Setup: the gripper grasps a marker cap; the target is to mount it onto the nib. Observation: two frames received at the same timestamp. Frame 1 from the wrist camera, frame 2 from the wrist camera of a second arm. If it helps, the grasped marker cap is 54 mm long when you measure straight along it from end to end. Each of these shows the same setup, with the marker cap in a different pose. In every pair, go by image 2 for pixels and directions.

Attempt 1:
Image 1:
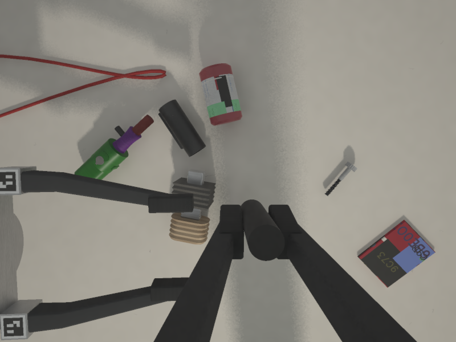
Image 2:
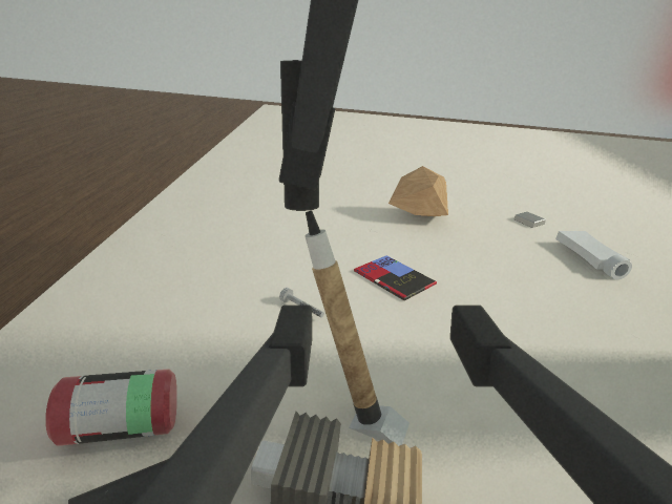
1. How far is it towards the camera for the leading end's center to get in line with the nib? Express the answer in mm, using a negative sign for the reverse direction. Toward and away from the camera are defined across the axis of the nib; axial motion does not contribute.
3.4
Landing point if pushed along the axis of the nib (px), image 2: (303, 211)
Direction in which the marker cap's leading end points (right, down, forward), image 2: [-0.01, 0.95, 0.31]

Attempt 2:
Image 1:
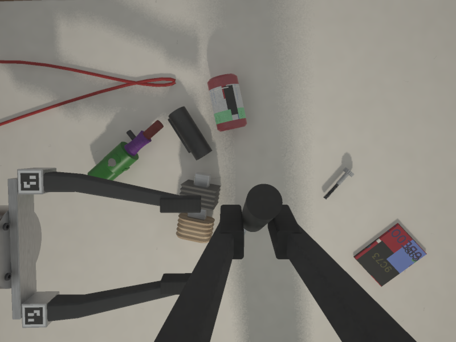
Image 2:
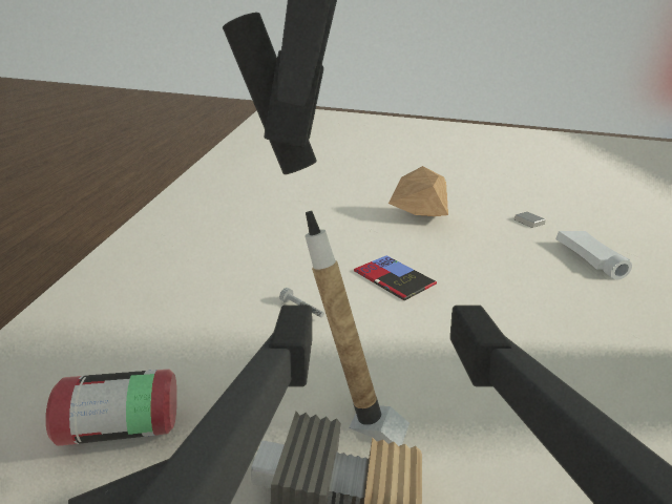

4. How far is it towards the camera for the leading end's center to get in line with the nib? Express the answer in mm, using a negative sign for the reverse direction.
-0.7
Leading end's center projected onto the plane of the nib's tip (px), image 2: (312, 211)
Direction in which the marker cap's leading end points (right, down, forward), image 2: [0.35, 0.89, 0.31]
